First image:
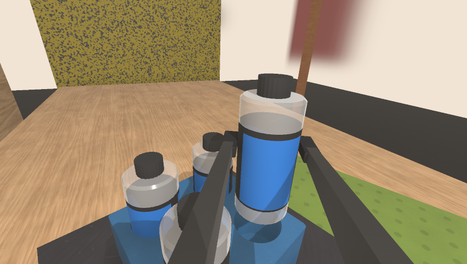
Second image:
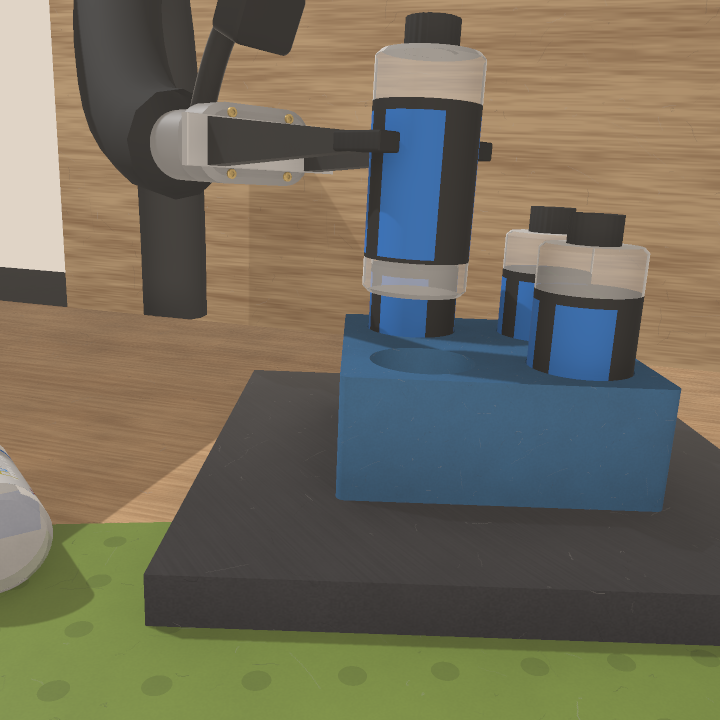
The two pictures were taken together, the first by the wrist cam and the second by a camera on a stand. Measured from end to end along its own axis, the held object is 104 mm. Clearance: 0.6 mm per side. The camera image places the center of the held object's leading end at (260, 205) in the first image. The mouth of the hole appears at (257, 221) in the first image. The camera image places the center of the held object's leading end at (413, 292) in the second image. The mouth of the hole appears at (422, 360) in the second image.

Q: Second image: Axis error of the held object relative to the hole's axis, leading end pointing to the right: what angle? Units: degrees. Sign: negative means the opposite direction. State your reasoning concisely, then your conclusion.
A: Leading end at (413, 292)
50 mm back along its center line: (422, 166)
If it were straight, that would be at (421, 166)
The difference has a component of 1.7 px to the right
At about 2.54 px/mm, that's 1.7 / 2.54 = 0.7 mm
Its rear end leans asin(0.7 / 50) = 1° that way, so its leading end points to the left
Answer: -1

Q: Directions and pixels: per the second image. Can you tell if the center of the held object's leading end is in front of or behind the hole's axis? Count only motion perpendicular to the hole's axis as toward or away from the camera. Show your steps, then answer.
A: The second image: leading end at (413, 292), hole at (422, 360)
The first image: leading end at (260, 205), hole at (257, 221)
Let g be the gap along the axis, d the offset away from the second image's camera, and s the offset to the right in the second image
s ≈ -5.4 mm
In the second image it looks 27.8 mm out along the axis: 0.97 g + 0.24 d = 27.8
In the first image it looks 12.6 mm out along the axis: 0.68 g - 0.57 d + 0.46 s = 12.6
Solving: g = 27.2 mm, d = 6.0 mm
Answer: Behind

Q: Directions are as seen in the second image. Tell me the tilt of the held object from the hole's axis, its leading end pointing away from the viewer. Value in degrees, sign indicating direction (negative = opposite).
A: 0
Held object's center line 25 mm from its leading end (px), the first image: (263, 180)
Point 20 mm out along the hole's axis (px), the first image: (259, 204)
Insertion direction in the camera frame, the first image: [-0.05, 0.91, 0.41]
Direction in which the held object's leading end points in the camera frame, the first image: [-0.04, 0.92, 0.40]
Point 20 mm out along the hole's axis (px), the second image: (425, 312)
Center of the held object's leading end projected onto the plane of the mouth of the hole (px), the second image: (409, 356)
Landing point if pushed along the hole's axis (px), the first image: (257, 228)

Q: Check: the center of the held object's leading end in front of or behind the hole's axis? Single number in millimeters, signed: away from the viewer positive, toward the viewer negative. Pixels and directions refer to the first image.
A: -7.9

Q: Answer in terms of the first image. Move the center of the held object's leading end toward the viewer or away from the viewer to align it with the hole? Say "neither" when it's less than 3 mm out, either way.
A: Away
